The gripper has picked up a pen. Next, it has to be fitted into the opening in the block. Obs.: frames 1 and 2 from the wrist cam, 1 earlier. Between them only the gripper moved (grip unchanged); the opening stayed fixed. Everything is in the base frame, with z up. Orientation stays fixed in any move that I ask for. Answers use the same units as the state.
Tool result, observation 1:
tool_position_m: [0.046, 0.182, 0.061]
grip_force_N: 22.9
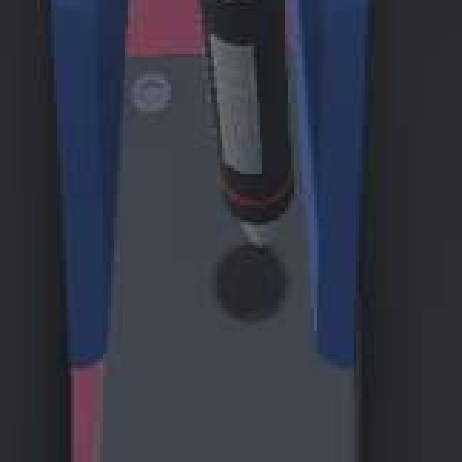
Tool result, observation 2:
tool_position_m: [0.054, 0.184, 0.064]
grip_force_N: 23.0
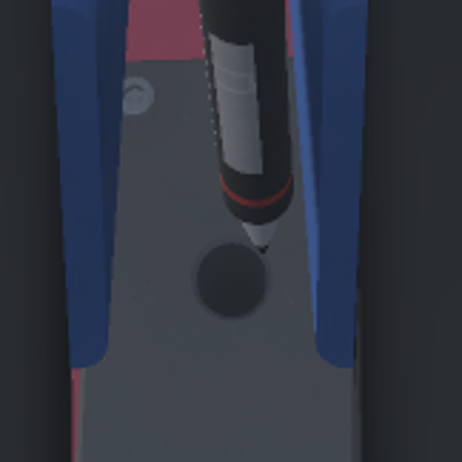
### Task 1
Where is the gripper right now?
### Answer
[0.054, 0.184, 0.064]

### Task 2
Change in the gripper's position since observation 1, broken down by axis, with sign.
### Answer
[0.008, 0.002, 0.003]

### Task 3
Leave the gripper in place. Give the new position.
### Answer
[0.054, 0.184, 0.064]
